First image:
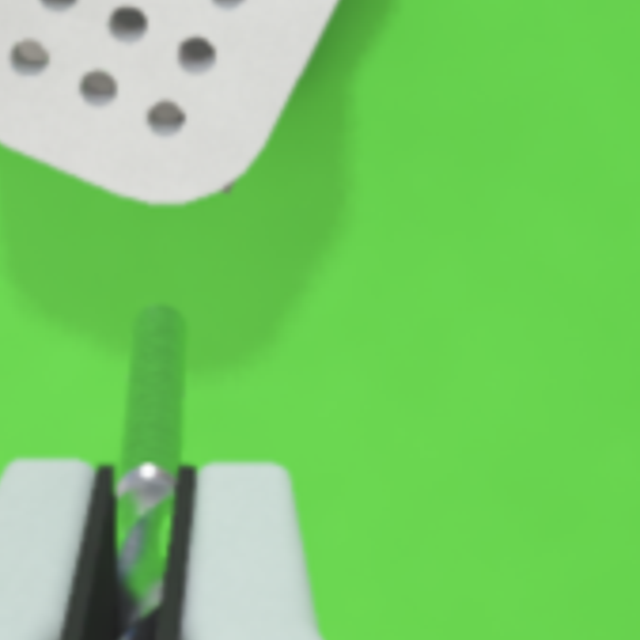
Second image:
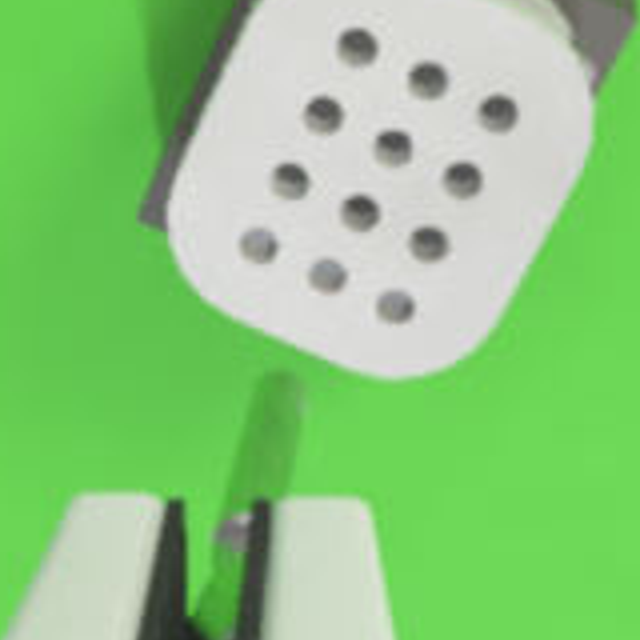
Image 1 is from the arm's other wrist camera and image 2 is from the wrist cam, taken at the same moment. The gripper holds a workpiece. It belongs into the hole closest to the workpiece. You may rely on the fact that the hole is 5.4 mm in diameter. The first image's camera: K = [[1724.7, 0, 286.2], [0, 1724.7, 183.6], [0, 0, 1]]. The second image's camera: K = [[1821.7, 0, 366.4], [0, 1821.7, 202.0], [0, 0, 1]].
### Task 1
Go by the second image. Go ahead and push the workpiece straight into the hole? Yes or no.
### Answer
Yes. It's lined up and straight, so push it straight in.
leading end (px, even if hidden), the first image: x=159, y=325
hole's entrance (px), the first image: x=196, y=55
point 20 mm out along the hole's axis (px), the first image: x=190, y=104
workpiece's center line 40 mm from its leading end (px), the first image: x=142, y=586
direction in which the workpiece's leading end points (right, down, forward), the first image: [-0.04, -0.41, 0.91]
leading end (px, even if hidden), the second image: x=280, y=393
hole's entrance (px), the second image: x=322, y=116
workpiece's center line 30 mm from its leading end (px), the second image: x=242, y=557
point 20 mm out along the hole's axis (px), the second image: x=315, y=165
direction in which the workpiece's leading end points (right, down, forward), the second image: [0.05, -0.32, 0.95]
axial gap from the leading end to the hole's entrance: 82.9 mm
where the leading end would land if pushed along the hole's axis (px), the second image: x=323, y=116
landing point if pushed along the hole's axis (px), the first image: x=196, y=55
